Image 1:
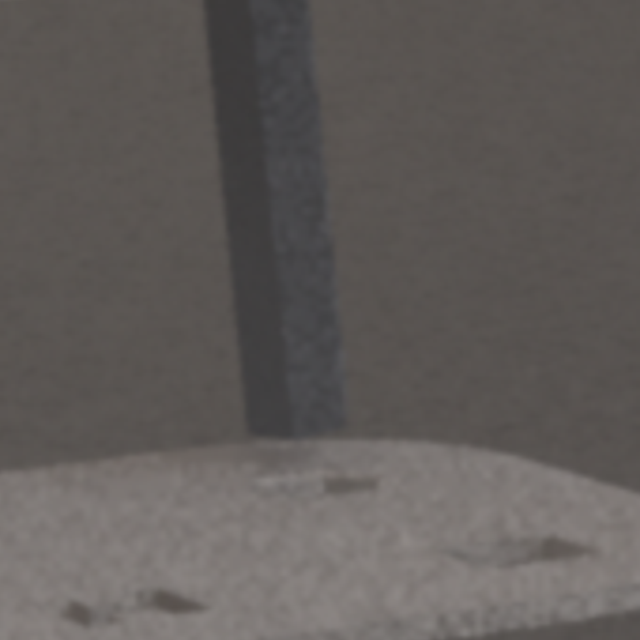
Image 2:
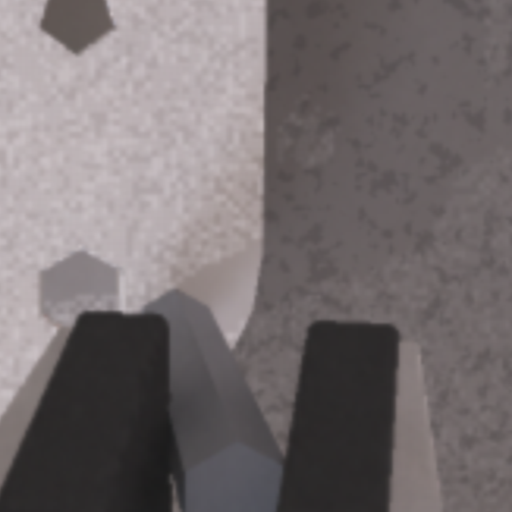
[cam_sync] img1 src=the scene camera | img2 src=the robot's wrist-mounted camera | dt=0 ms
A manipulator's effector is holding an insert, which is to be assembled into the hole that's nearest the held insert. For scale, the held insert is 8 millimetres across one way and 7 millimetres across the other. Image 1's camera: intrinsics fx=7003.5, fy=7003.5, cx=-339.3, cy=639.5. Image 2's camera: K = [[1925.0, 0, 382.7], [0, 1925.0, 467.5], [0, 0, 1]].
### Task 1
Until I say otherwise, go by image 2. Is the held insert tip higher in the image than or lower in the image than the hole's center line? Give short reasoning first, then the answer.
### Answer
Leading end at (175, 325), hole at (81, 293)
Gap along the axis ≈ 2.7 mm
Pushed straight in, it lands at (170, 319)
Its miss has a component of 32.0 px toward the bottom of the picture
Scale that way ≈ 9.26 px/mm
Offset = 32.0 / 9.26 = 3.5 mm
So: lower

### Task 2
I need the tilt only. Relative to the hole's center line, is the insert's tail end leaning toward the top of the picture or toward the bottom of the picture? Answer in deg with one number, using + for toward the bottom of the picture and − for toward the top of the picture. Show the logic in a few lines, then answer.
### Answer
Leading end at (175, 325)
50 mm back along its center line: (208, 419)
If it were straight, that would be at (292, 483)
The difference has a component of 68.6 px toward the top of the picture
At about 11.78 px/mm, that's 68.6 / 11.78 = 5.8 mm
Its tail end leans asin(5.8 / 50) = 7° that way, so its leading end points toward the bottom of the picture
So: -7

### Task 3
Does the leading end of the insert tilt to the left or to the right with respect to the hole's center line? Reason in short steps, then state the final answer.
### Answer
Leading end at (175, 325)
50 mm back along its center line: (208, 419)
If it were straight, that would be at (292, 483)
The difference has a component of 79.8 px to the left
At about 12.23 px/mm, that's 79.8 / 12.23 = 6.5 mm
Its tail end leans asin(6.5 / 50) = 7° that way, so its leading end points to the right
So: right

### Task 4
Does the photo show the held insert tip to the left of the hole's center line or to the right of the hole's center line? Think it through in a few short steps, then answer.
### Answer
Leading end at (175, 325), hole at (81, 293)
Gap along the axis ≈ 2.7 mm
Pushed straight in, it lands at (170, 319)
Its miss has a component of 87.4 px to the right
Scale that way ≈ 9.51 px/mm
Offset = 87.4 / 9.51 = 9.2 mm
So: right

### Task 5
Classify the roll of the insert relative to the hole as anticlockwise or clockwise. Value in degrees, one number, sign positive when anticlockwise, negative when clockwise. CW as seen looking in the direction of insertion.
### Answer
0

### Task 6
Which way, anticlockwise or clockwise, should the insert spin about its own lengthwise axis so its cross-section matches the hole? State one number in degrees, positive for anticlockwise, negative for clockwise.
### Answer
0
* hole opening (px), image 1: (316, 484)
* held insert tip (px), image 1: (298, 421)
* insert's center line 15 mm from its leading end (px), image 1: (278, 221)
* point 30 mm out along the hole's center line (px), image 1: (295, 55)
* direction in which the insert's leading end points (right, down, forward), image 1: [0.13, 0.93, 0.36]
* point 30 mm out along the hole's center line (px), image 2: (130, 374)
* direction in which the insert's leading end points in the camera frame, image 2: [-0.16, -0.22, 0.96]
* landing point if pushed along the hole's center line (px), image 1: (300, 459)

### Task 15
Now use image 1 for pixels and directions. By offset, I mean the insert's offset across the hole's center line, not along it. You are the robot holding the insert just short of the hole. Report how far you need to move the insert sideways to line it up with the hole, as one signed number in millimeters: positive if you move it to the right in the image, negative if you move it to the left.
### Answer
+1.1 mm

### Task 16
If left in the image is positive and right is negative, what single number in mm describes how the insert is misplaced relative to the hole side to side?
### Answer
+1.1 mm

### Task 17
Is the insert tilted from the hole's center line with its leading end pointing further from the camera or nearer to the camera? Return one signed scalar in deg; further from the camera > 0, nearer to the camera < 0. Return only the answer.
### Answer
10

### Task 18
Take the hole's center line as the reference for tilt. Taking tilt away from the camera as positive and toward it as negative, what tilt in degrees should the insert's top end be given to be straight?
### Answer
+10°
